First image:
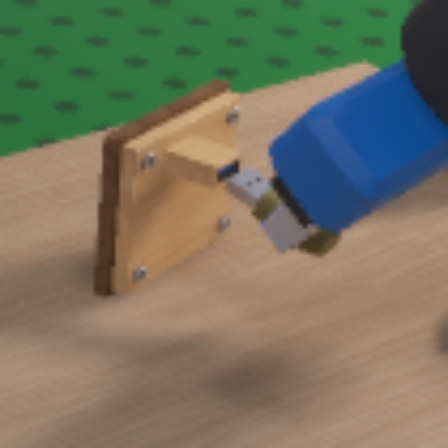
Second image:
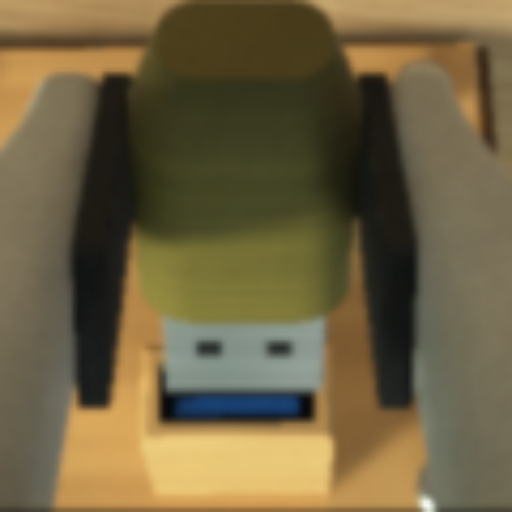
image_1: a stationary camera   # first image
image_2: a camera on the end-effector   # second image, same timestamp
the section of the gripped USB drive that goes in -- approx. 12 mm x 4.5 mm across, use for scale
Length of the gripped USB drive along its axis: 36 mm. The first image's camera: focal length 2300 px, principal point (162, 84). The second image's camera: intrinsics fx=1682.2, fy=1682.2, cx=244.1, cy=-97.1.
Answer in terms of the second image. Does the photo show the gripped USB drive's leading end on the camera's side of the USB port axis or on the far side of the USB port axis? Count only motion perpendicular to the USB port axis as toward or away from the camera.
far side
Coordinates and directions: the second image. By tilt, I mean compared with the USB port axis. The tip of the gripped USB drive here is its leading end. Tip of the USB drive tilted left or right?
Left
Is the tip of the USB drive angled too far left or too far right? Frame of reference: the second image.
Too far left
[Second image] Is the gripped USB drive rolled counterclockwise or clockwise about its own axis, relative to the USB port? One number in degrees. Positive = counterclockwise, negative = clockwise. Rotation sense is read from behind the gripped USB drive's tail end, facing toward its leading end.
0
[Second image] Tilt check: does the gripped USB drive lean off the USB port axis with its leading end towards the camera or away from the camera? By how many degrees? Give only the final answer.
towards, 18°
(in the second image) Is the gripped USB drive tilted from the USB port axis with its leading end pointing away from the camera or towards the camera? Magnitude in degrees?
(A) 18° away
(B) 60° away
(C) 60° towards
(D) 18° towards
D
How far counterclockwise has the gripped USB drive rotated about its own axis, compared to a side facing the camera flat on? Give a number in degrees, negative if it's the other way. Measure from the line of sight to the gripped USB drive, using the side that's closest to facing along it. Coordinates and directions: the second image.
0
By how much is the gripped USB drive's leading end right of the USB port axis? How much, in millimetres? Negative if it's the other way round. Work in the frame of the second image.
0.8
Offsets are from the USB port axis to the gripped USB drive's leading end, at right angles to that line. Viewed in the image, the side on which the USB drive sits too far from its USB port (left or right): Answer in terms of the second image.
Right
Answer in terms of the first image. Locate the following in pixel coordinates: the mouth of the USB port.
(228, 170)
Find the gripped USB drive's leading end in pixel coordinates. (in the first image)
(236, 177)
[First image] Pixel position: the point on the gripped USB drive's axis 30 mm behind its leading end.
(314, 233)
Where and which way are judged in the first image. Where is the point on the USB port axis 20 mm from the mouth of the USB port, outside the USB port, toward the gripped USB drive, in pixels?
(285, 189)
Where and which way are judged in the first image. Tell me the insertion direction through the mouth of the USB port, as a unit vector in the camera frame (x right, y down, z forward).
[-0.83, -0.26, 0.49]
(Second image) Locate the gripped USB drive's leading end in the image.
(244, 367)
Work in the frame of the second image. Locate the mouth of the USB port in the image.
(236, 391)
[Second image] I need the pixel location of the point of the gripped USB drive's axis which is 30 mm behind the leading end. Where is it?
(244, 102)
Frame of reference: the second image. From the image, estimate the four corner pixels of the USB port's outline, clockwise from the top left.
(158, 361), (314, 359), (316, 423), (156, 424)
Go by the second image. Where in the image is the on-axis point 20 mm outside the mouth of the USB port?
(229, 312)
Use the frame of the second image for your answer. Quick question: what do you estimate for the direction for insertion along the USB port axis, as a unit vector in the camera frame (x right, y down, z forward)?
[0.02, 0.52, 0.85]
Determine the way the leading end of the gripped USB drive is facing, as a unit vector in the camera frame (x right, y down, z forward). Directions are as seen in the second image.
[0.00, 0.76, 0.65]
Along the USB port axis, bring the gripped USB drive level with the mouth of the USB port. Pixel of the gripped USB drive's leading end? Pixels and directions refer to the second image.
(245, 378)
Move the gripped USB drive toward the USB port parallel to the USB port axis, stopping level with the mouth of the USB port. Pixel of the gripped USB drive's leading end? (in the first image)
(227, 174)
